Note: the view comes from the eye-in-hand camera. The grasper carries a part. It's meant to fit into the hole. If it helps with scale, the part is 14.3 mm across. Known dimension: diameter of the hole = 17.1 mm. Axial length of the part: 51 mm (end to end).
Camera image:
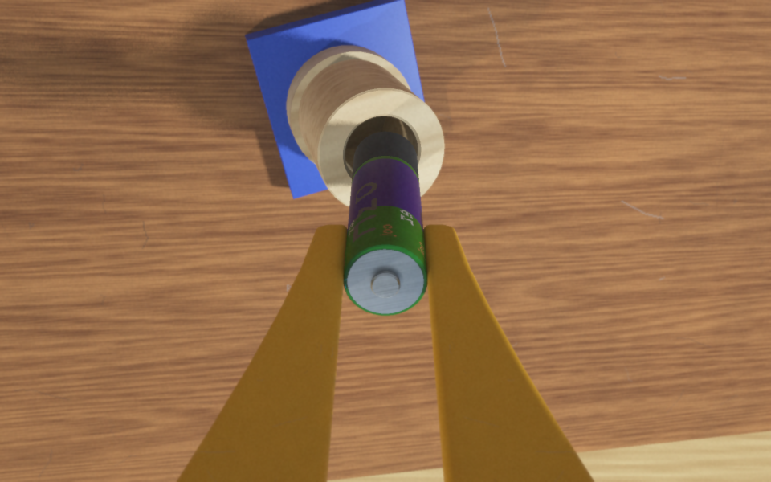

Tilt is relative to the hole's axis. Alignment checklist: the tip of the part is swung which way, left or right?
right
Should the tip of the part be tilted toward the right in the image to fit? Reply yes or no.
no
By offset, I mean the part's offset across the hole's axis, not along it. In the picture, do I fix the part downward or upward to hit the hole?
Fix it upward in the picture.
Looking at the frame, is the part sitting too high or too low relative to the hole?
Too low
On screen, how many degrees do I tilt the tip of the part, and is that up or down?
6°, down
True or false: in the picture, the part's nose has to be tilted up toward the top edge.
False
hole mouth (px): [382, 153]
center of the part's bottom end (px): [385, 160]
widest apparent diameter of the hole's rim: 75 px
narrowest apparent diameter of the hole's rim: 70 px
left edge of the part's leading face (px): [353, 159]
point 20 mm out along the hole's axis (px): [403, 181]
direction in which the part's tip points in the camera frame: [0.00, -0.50, 0.87]
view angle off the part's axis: 24°
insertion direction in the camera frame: [-0.22, -0.39, 0.89]
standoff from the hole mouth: 3 mm
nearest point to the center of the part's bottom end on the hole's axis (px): [385, 157]
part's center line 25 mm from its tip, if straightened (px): [414, 198]
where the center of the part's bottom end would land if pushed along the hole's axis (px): [382, 156]
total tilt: 14°
